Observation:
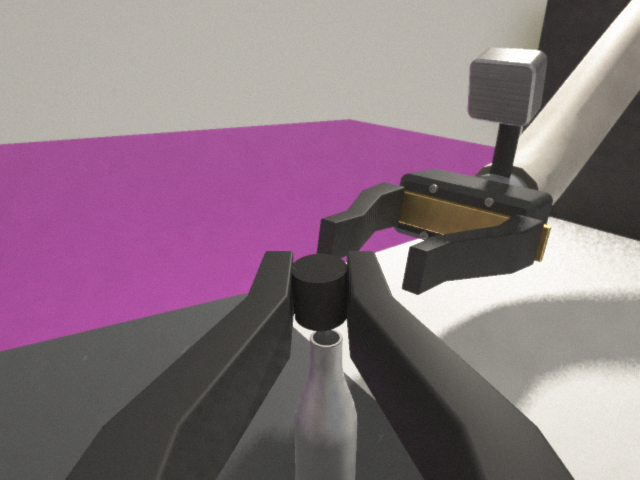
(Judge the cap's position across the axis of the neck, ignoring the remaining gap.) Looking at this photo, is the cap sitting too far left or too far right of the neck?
It's sitting too far left.
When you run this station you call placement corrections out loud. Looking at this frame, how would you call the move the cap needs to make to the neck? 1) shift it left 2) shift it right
2
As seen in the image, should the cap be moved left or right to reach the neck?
Right
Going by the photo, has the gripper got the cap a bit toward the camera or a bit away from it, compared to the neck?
A bit toward the camera, 3.1 mm.
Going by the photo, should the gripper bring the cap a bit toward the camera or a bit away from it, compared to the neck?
A bit away from the camera, 3.1 mm.
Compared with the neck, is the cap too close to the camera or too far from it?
Too close
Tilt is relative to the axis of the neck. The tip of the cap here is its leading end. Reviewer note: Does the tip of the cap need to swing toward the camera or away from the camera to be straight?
The tip needs to swing 4° toward the camera.
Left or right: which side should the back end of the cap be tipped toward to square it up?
Right
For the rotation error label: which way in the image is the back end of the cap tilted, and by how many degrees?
Left, 2°
